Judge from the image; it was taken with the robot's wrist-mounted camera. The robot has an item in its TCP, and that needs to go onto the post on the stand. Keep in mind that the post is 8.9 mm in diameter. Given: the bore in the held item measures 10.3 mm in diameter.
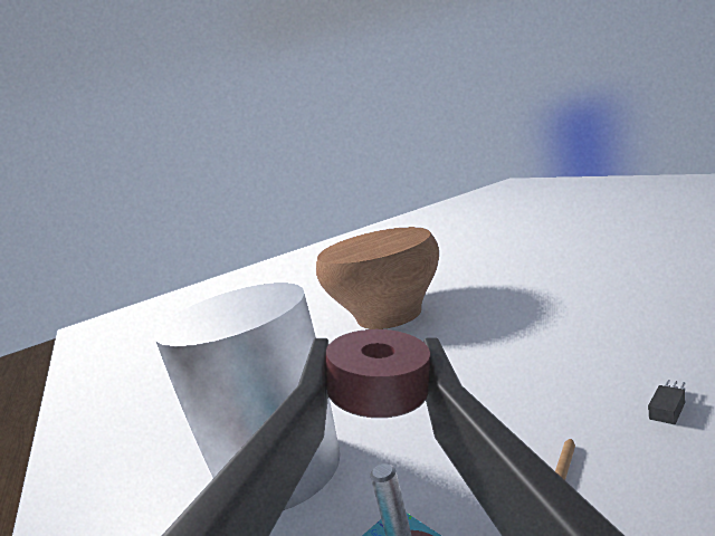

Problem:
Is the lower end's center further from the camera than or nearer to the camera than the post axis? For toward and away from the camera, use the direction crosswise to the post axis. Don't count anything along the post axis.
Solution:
nearer

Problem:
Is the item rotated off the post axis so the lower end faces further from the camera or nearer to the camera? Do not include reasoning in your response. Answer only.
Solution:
further

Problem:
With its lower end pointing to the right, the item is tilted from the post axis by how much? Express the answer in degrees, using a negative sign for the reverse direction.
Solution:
-13

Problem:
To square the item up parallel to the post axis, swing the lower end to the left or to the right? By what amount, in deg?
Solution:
right, 13 degrees
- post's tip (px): [382, 470]
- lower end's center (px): [377, 389]
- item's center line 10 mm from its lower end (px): [377, 360]
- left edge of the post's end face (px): [372, 473]
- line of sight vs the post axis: 52 degrees
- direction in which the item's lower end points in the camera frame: [0.00, 0.95, 0.30]
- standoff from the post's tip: 32.2 mm
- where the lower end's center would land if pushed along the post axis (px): [397, 474]
